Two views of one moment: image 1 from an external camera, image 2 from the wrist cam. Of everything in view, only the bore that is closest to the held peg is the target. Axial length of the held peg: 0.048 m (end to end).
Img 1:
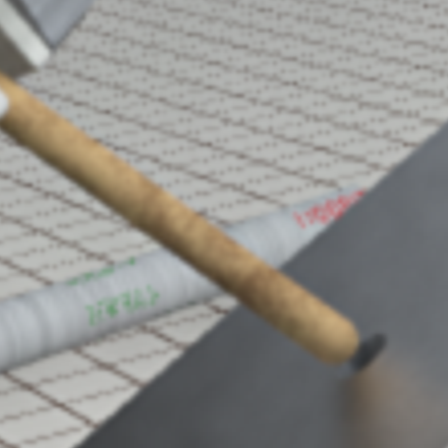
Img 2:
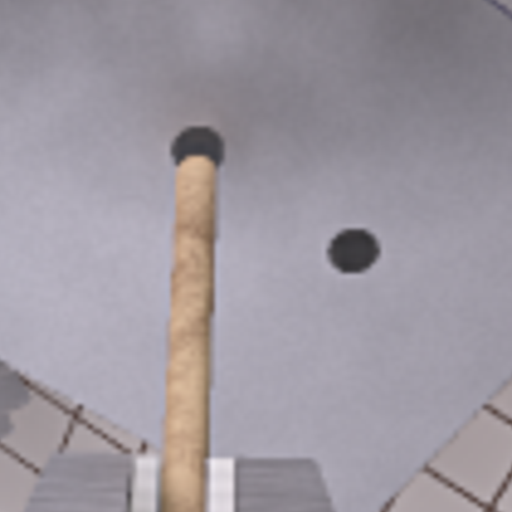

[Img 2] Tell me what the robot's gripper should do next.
Tilt the held peg's back end 25° closer to the camera, pivoting on its tip. Move the held peg 0.0009 m closer to the camera. Then guide it straight in.
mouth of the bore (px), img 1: (361, 356)
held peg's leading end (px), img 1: (352, 354)
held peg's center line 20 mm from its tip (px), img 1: (159, 215)
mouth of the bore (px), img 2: (198, 151)
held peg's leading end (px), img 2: (197, 161)
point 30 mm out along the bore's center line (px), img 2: (187, 313)
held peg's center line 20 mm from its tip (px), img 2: (190, 333)
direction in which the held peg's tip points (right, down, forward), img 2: [0.04, -0.89, 0.45]
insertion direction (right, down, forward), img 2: [0.03, -0.62, 0.78]
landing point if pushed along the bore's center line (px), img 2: (198, 159)
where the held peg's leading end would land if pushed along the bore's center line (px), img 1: (355, 357)

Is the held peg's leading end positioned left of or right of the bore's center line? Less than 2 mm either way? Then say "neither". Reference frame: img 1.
neither
